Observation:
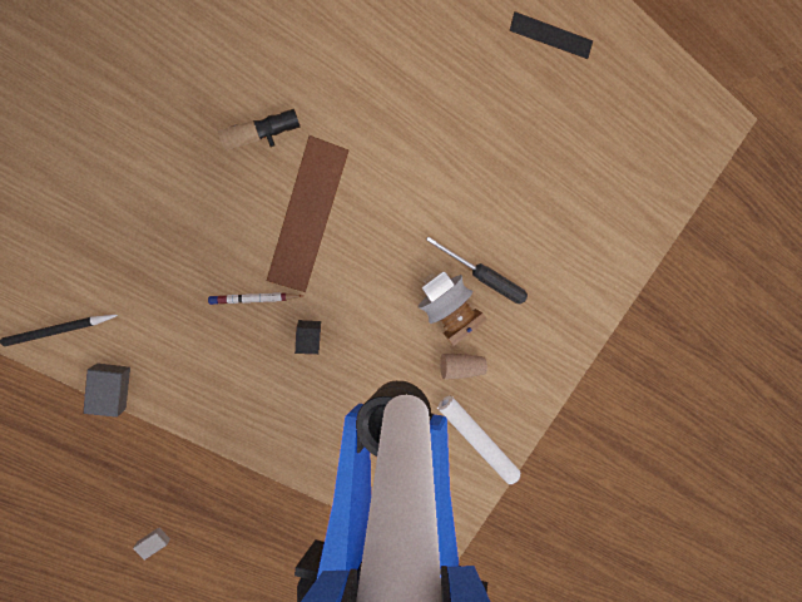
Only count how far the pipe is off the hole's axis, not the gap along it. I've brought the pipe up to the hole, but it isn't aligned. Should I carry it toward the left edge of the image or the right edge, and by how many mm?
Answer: The left edge, 10.4 mm
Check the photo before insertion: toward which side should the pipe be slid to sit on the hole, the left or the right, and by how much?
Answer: The left, 10.4 mm
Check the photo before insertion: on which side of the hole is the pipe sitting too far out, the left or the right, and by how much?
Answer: The right, 10.4 mm
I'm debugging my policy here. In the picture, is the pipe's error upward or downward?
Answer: Upward
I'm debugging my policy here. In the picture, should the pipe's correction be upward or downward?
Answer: Downward
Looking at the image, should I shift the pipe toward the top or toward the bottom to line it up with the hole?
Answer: Shift it toward the bottom of the image.
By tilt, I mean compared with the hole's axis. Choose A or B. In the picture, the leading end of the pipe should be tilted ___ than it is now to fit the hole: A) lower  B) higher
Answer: A
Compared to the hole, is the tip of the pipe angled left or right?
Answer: Left.
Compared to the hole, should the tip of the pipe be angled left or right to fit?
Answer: Right.
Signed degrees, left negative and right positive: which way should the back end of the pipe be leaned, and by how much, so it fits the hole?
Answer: -15°
